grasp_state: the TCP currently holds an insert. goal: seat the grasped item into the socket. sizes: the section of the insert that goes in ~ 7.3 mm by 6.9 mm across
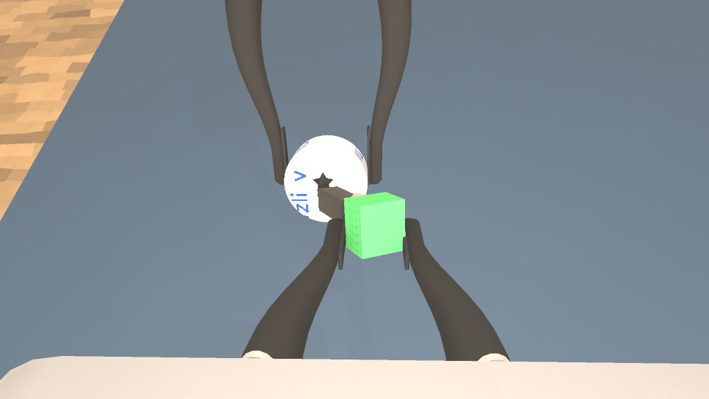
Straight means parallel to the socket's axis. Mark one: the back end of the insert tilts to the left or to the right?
right
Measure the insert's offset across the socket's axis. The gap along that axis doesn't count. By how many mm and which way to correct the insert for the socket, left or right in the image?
1.6 mm left
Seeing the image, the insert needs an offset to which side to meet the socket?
The left
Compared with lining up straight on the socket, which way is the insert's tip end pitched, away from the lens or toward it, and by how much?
Away from the lens, 17°
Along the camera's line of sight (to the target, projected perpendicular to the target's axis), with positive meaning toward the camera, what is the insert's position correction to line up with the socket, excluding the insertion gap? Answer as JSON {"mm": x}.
{"mm": 1.2}
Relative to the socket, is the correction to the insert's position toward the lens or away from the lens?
Toward the lens
